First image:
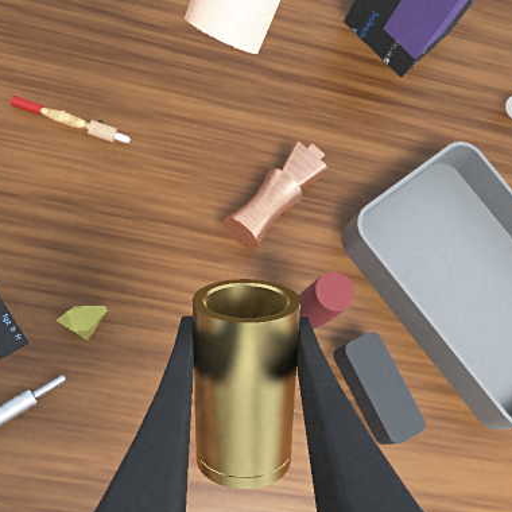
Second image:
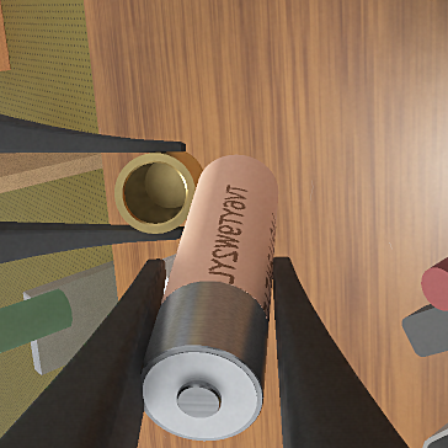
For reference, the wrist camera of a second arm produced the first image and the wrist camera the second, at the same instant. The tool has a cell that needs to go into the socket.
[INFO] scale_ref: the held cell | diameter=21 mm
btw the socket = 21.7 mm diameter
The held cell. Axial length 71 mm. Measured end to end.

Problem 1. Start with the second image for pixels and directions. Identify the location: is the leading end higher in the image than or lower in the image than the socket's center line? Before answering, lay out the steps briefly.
Leading end at (238, 190), socket at (155, 193)
Gap along the axis ≈ 62.2 mm
Pushed straight in, it lands at (240, 174)
Its miss has a component of 19.2 px up in the image
Scale that way ≈ 2.84 px/mm
Offset = 19.2 / 2.84 = 6.8 mm
Answer: Higher
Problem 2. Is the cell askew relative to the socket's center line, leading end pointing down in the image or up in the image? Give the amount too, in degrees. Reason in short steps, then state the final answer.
Leading end at (238, 190)
50 mm back along its center line: (214, 316)
If it were straight, that would be at (233, 215)
The difference has a component of 105.7 px down in the image
At about 5.31 px/mm, that's 105.7 / 5.31 = 19.9 mm
Its rear end leans asin(19.9 / 50) = 23° that way, so its leading end points up in the image
Answer: Up, 23 degrees
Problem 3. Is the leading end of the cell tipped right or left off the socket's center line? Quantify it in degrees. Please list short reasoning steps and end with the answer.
Leading end at (238, 190)
50 mm back along its center line: (214, 316)
If it were straight, that would be at (233, 215)
The difference has a component of 20.4 px left
At about 5.34 px/mm, that's 20.4 / 5.34 = 3.8 mm
Its rear end leans asin(3.8 / 50) = 4° that way, so its leading end points right
Answer: Right, 4 degrees
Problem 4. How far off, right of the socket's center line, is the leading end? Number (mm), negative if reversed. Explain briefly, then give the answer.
Leading end at (238, 190), socket at (155, 193)
Gap along the axis ≈ 62.2 mm
Pushed straight in, it lands at (240, 174)
Its miss has a component of 85.9 px right
Scale that way ≈ 2.85 px/mm
Offset = 85.9 / 2.85 = 30.1 mm
Answer: 30.1
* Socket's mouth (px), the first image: (246, 299)
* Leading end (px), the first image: (221, 36)
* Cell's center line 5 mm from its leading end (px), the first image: (228, 17)
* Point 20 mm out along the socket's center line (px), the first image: (247, 225)
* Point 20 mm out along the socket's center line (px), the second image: (146, 199)
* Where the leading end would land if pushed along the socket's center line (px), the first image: (221, 259)
